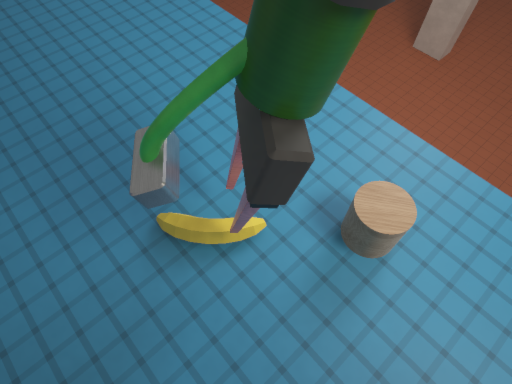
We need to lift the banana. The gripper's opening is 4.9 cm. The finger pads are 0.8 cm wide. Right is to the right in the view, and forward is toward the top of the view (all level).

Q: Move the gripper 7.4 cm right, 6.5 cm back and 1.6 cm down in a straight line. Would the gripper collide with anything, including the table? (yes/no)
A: no
